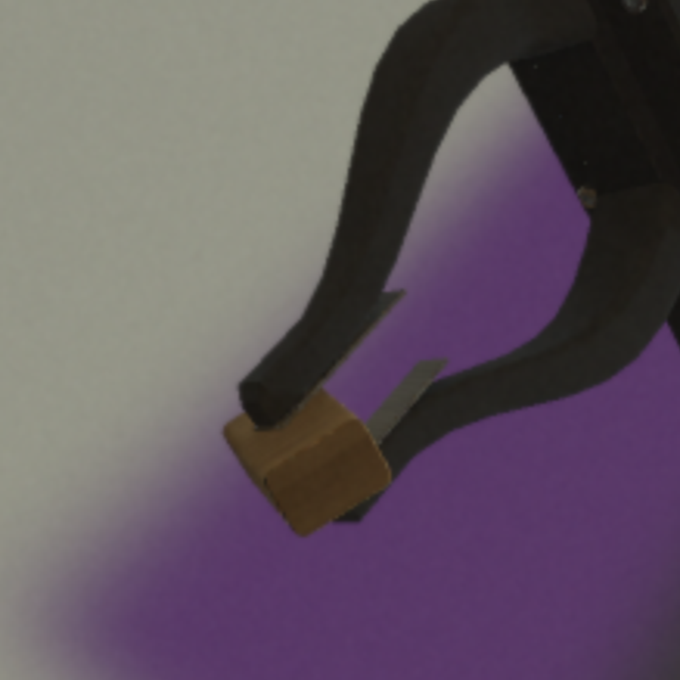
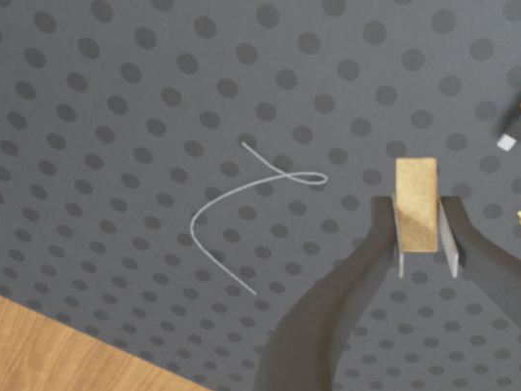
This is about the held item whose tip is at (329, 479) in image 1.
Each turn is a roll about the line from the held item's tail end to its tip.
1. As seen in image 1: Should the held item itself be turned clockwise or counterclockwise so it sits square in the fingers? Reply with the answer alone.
Counterclockwise
